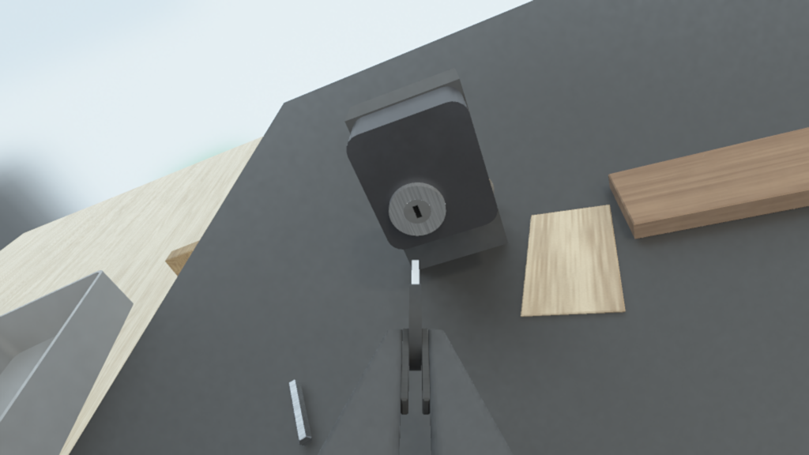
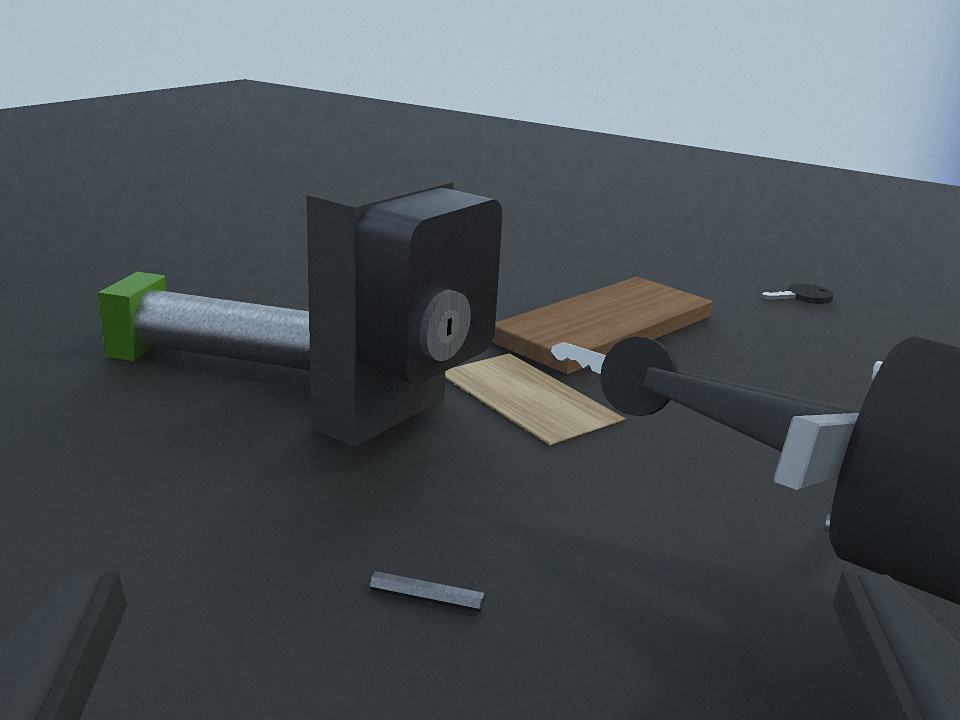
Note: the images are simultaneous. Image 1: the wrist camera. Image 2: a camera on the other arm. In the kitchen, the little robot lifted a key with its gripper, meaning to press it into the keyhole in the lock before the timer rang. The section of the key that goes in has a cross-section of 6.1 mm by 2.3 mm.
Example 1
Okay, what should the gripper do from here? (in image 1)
Turn the key 20° counterclockwise, as seen from its back end. Shift the key 1.4 mm right and 3.8 mm away from the camera. Then slide it straight in.
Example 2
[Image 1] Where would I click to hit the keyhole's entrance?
(417, 211)
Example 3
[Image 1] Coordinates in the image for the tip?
(415, 262)
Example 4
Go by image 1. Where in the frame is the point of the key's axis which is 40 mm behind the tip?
(415, 350)
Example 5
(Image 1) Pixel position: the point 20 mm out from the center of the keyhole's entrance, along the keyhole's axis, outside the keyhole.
(418, 236)
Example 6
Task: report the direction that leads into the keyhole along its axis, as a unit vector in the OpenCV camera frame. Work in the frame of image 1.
[-0.02, -0.53, 0.85]
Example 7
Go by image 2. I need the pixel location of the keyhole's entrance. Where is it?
(449, 326)
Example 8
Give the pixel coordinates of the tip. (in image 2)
(553, 349)
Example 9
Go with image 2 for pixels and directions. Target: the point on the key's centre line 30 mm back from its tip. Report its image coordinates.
(635, 375)
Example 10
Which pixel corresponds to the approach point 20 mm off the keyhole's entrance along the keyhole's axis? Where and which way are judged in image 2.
(496, 342)
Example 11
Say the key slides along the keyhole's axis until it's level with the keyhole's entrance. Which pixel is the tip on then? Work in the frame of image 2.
(449, 315)
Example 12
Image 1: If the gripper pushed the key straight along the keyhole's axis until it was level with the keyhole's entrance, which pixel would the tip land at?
(413, 204)
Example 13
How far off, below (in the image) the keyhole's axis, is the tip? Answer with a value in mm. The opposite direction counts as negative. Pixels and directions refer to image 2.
-3.6
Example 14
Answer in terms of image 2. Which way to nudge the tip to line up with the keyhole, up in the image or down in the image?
down
